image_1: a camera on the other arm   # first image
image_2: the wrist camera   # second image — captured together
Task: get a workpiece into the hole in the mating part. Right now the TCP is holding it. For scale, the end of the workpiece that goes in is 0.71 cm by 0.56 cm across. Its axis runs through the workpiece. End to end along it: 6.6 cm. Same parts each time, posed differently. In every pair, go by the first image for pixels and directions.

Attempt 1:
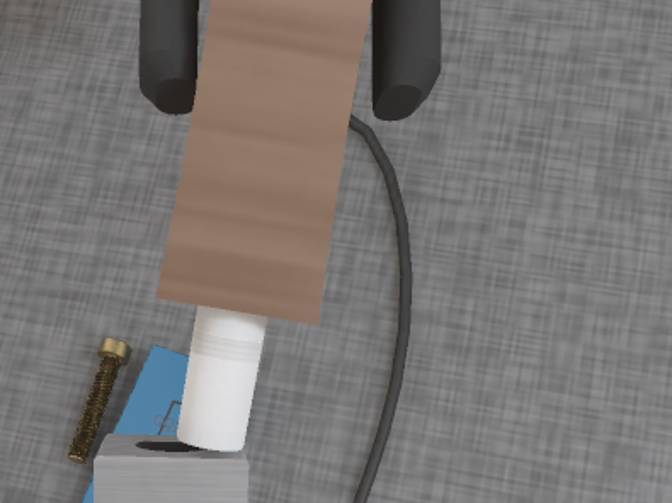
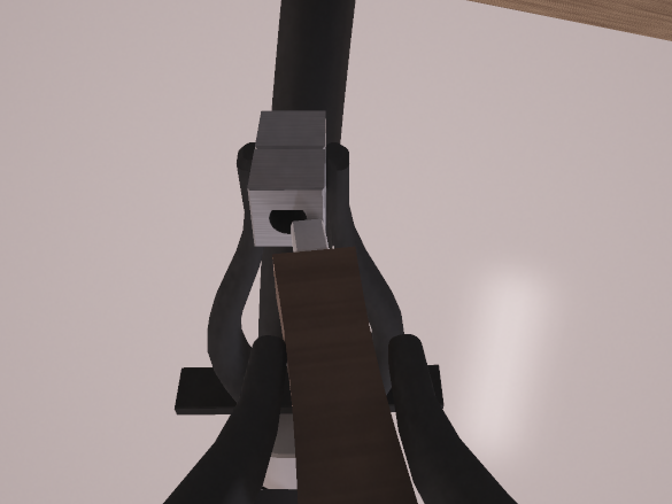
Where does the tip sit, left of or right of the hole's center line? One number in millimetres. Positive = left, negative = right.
-4
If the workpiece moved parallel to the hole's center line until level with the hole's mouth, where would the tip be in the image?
[209, 449]

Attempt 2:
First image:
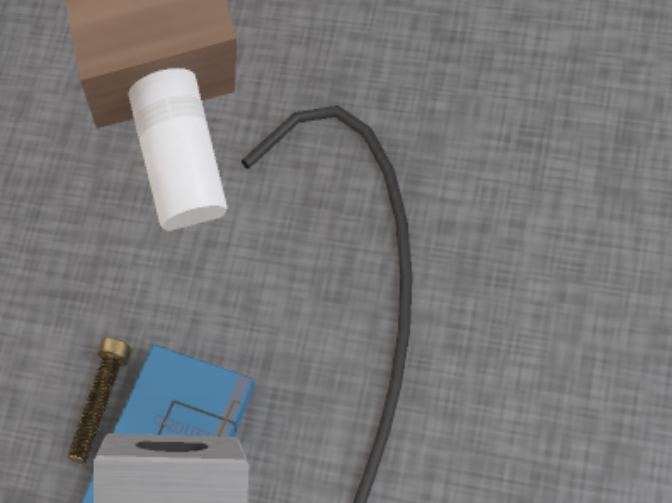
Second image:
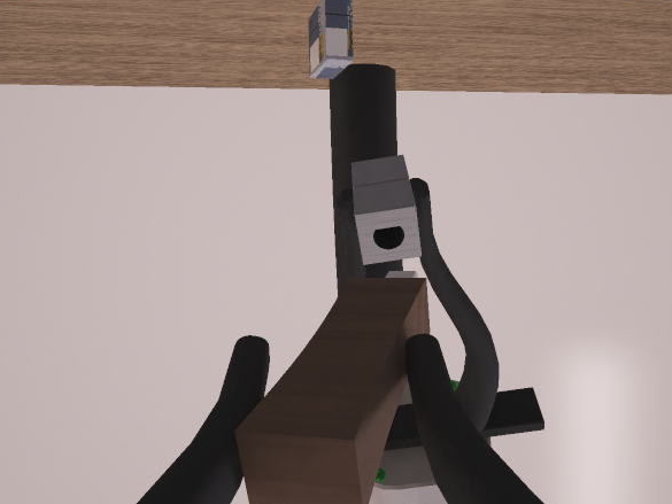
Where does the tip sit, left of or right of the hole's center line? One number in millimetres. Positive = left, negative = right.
-2
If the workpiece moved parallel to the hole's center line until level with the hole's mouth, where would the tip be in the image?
[187, 442]

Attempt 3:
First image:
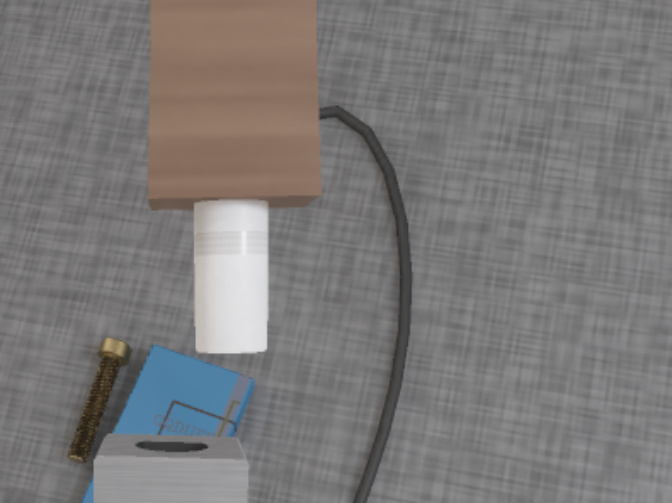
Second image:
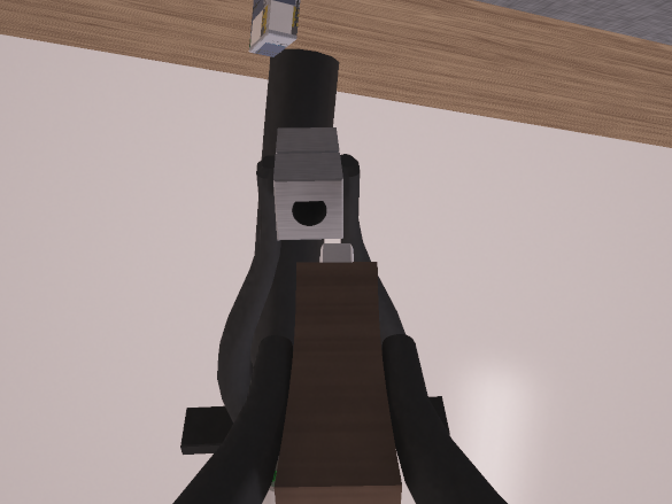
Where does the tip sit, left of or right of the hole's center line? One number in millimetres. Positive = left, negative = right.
-6
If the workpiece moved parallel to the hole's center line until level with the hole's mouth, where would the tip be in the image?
[227, 454]
